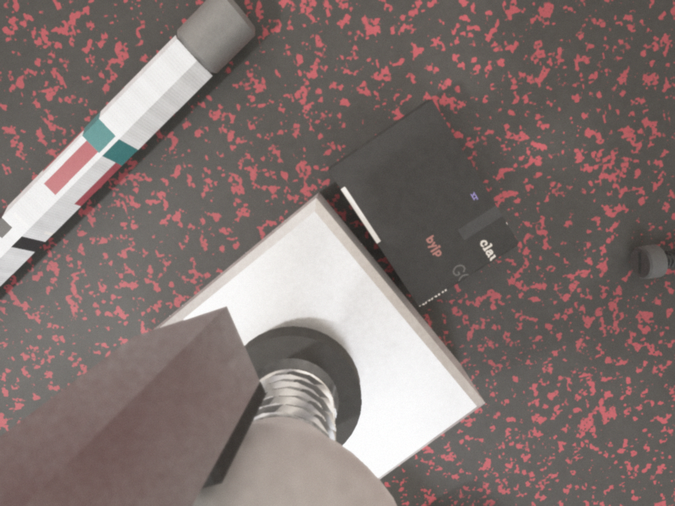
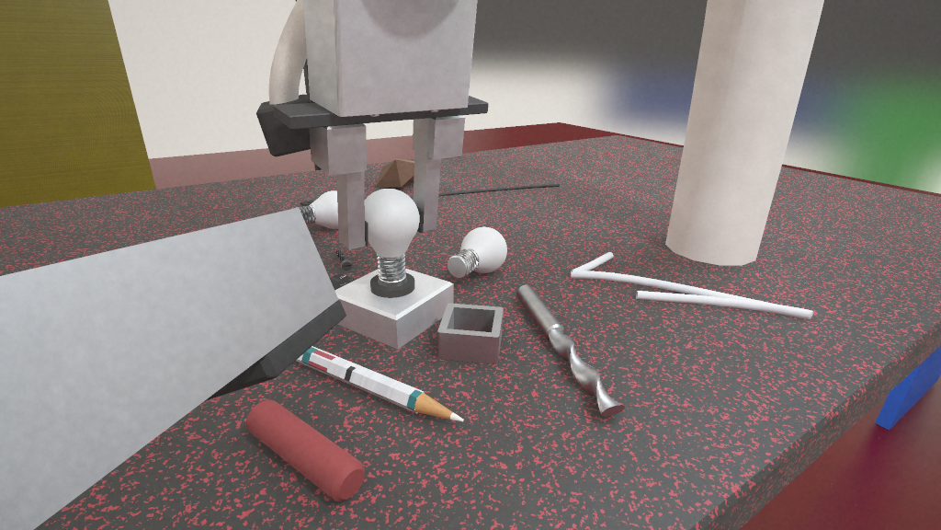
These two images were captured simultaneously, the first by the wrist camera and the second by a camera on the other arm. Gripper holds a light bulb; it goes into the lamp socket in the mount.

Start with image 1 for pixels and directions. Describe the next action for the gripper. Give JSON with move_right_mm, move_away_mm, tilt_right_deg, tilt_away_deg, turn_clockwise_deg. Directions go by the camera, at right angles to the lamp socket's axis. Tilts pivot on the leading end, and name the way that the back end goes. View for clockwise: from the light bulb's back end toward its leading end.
{"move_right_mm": -0.1, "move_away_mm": 0.0, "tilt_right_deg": 0, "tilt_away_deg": 0, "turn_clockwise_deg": 0}
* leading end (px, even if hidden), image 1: [291, 407]
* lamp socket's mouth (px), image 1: [291, 402]
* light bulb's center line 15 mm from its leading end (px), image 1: [282, 459]
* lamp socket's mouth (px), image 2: [392, 280]
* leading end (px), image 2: [392, 277]
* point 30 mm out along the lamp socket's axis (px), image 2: [390, 234]
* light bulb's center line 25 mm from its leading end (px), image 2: [390, 239]
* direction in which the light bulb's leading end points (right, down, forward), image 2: [-0.02, 0.91, 0.42]
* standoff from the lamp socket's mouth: 1.8 mm
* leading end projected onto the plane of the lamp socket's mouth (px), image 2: [392, 280]
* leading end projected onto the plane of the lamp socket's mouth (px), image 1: [292, 402]
